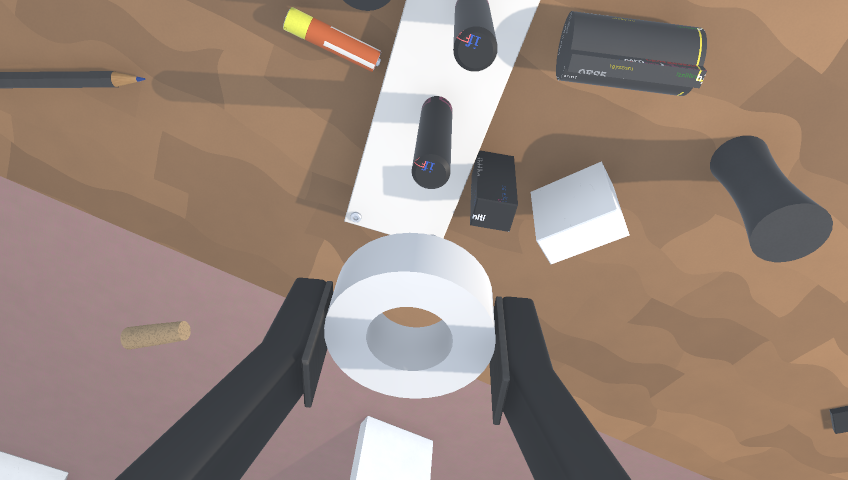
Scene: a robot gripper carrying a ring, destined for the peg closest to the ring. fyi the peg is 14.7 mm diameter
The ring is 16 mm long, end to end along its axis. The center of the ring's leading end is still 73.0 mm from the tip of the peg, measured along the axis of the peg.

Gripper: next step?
It's lined up and straight, so guide it straight on.
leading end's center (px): [414, 297]
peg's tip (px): [430, 173]
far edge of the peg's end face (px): [429, 187]
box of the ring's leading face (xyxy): [337, 232, 492, 354]
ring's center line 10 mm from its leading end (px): [411, 323]
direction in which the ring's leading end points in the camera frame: [0.06, -0.55, 0.83]
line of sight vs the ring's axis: 40°
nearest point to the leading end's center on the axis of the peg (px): [418, 298]
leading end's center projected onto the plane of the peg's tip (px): [427, 173]
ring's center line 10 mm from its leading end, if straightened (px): [411, 323]
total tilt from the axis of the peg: 0°
